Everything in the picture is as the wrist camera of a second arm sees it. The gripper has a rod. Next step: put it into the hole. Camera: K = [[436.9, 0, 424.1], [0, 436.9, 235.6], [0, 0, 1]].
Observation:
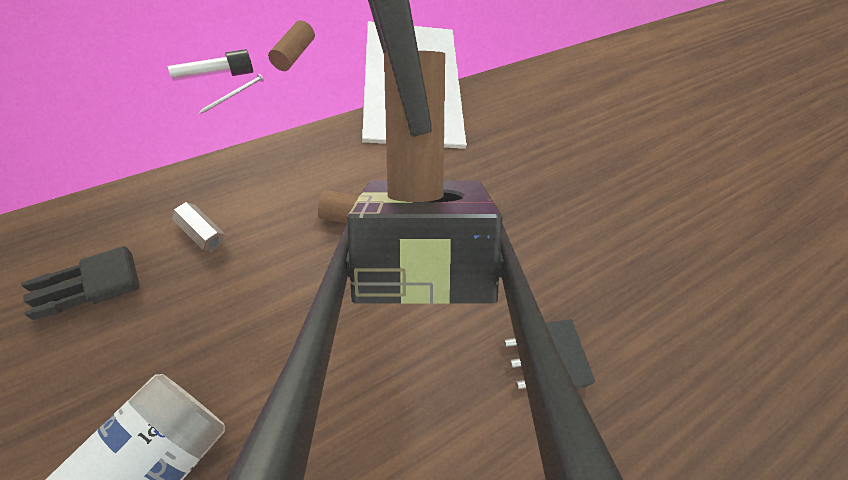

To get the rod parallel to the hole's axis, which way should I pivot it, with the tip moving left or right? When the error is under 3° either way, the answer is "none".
none
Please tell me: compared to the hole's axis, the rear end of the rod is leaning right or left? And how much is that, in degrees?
0°
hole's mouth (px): x=434, y=195
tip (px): x=415, y=195
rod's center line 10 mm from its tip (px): x=415, y=165
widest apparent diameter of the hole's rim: 56 px
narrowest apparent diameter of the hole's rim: 12 px
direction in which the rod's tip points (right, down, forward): [0.00, 0.95, 0.31]
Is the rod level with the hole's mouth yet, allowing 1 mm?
yes
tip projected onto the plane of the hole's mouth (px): x=415, y=196
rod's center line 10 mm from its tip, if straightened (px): x=415, y=165
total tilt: 0°
